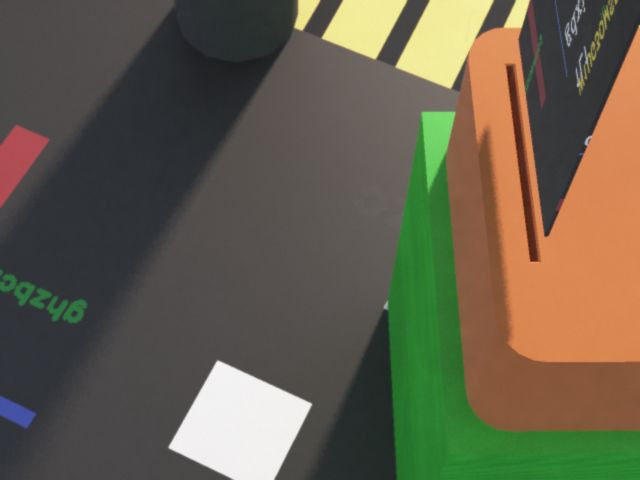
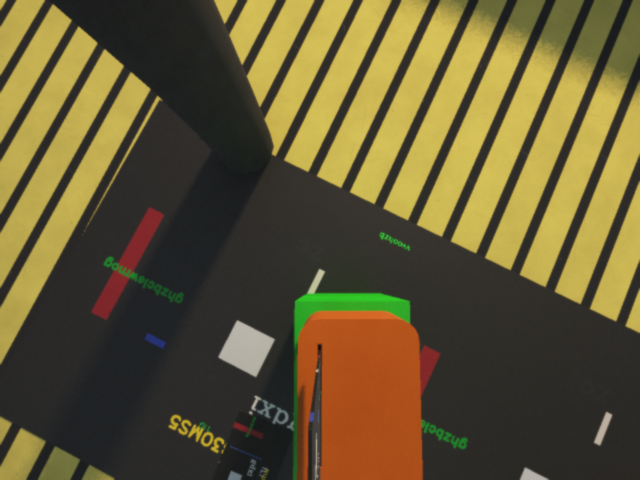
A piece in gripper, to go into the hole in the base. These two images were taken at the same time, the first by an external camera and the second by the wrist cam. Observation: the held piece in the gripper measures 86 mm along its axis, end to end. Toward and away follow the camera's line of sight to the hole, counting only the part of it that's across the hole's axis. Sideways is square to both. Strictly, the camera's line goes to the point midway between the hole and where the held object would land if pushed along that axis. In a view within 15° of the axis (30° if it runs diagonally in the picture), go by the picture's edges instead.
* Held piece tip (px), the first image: (532, 133)
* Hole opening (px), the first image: (521, 158)
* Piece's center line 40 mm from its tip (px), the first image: (572, 17)
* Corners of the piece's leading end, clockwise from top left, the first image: (518, 44), (522, 44), (547, 231), (543, 231)
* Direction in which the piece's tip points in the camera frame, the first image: [-0.03, 0.48, 0.88]
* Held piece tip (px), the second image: (319, 413)
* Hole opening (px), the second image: (319, 404)
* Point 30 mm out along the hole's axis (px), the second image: (317, 431)
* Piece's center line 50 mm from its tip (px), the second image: (315, 473)
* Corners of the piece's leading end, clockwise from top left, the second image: (318, 353), (320, 353), (320, 475), (318, 475)
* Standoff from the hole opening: 10 mm
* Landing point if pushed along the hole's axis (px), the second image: (320, 404)
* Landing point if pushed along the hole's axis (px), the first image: (523, 158)
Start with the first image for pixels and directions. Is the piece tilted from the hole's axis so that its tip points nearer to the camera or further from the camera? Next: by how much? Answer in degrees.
0 degrees
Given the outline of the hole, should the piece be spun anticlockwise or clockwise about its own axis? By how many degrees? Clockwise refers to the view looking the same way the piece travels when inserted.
0 degrees
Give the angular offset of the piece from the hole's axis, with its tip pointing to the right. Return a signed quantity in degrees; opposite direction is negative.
0
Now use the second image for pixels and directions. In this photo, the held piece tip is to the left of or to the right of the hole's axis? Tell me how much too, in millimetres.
0 mm
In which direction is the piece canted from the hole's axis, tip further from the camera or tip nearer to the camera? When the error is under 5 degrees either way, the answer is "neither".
neither
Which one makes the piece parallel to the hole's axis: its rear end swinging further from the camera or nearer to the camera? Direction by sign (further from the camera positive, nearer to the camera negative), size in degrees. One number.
0
